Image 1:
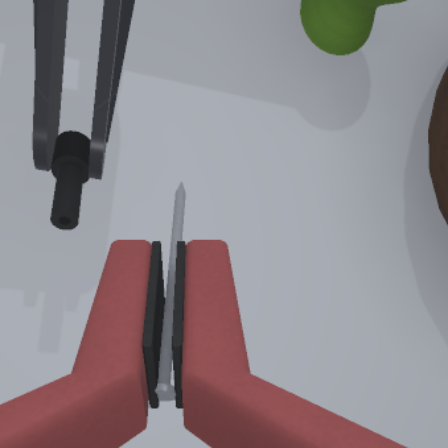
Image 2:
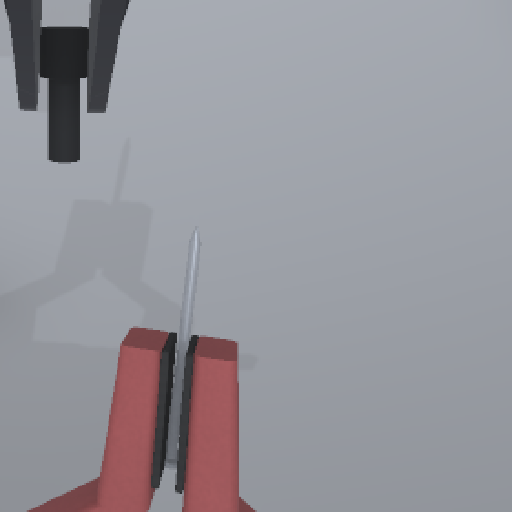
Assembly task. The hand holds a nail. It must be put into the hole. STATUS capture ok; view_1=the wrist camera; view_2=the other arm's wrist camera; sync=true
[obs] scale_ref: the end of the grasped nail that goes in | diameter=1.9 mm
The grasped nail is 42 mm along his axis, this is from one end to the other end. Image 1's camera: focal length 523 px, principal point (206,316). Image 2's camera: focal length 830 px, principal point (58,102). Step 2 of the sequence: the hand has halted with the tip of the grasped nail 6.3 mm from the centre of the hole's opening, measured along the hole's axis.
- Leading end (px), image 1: (181,182)
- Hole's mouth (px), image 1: (64,220)
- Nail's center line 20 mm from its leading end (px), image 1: (173,271)
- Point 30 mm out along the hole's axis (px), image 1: (48,343)
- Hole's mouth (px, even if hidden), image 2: (64,159)
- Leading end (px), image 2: (197,226)
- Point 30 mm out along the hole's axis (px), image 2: (64,316)
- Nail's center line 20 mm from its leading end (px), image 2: (183,342)
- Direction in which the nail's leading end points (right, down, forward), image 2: [0.08, -0.98, -0.19]
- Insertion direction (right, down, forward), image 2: [0.00, -0.99, -0.14]
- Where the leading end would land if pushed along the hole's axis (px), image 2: (197,187)
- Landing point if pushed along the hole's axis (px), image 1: (180,158)

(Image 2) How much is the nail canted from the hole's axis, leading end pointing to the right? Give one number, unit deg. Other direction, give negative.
5

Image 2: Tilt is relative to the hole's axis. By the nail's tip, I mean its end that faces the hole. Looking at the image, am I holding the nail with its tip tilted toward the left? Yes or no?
No

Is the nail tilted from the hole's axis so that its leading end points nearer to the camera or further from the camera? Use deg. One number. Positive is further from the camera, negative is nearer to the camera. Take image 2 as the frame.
-3

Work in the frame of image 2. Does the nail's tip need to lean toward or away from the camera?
It needs to lean away from the camera.

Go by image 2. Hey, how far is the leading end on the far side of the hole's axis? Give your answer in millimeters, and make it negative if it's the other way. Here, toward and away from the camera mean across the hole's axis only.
-19.3

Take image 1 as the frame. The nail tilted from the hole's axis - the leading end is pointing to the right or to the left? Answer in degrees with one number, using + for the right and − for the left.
5

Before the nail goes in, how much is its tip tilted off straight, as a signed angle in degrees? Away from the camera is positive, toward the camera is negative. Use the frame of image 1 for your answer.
-3°

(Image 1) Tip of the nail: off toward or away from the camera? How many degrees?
Toward, 3°
